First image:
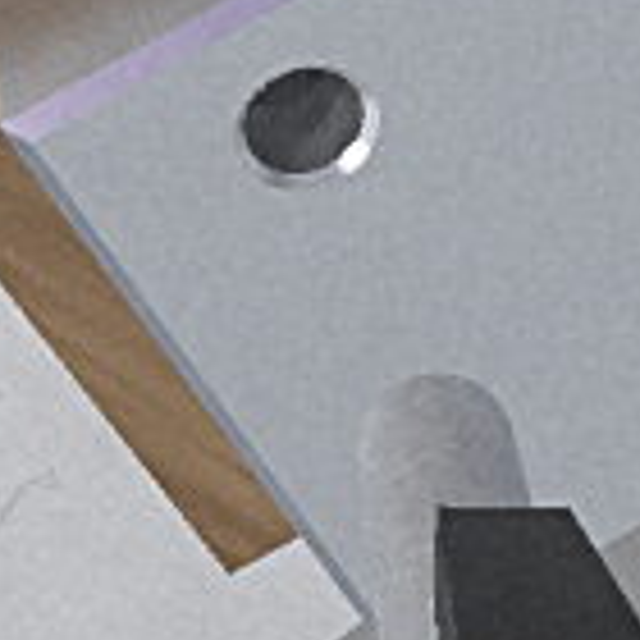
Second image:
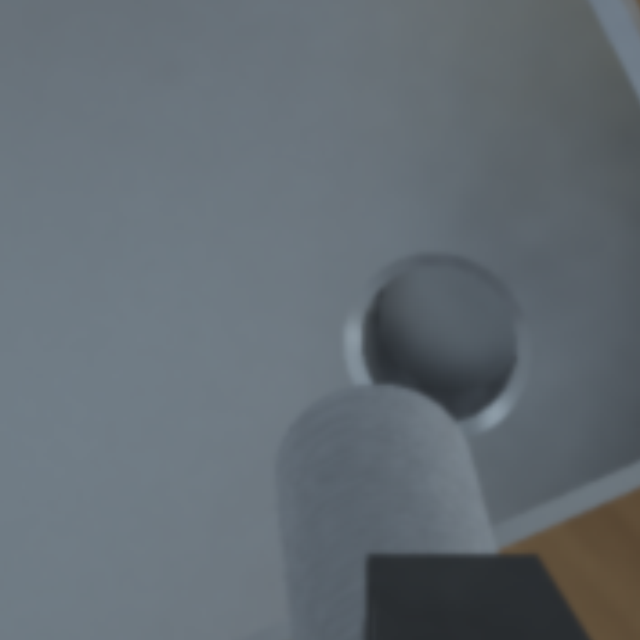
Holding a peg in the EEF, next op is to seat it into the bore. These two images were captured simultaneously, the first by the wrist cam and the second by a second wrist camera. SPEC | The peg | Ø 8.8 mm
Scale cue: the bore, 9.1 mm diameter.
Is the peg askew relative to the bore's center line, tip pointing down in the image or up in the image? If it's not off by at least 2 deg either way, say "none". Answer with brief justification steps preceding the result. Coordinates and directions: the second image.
Tip at x=373, y=475
10 mm back along its center line: x=397, y=602
If it were straight, that would be at x=343, y=534
The difference has a component of 68.8 px down in the image
At about 25.43 px/mm, that's 68.8 / 25.43 = 2.7 mm
Its rear end leans asin(2.7 / 10) = 16° that way, so its tip points up in the image
Answer: Up
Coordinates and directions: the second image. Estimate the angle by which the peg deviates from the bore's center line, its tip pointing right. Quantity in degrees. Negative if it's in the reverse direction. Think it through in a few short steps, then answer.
Tip at x=373, y=475
10 mm back along its center line: x=397, y=602
If it were straight, that would be at x=343, y=534
The difference has a component of 51.5 px right
At about 24.88 px/mm, that's 51.5 / 24.88 = 2.1 mm
Its rear end leans asin(2.1 / 10) = 12° that way, so its tip points left
Answer: -12
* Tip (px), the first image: x=436, y=445
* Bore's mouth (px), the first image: x=307, y=129
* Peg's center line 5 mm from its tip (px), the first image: x=445, y=492
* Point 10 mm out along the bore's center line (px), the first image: x=342, y=213
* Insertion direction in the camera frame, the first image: [-0.22, -0.44, 0.87]
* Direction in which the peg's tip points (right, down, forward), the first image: [0.00, -0.19, 0.98]
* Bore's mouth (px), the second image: x=437, y=346
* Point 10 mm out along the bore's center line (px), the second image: x=419, y=380
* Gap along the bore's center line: 31.5 mm
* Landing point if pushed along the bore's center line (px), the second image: x=437, y=345
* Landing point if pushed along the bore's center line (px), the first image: x=306, y=129
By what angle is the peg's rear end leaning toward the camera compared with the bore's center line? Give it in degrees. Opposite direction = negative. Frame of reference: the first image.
+19
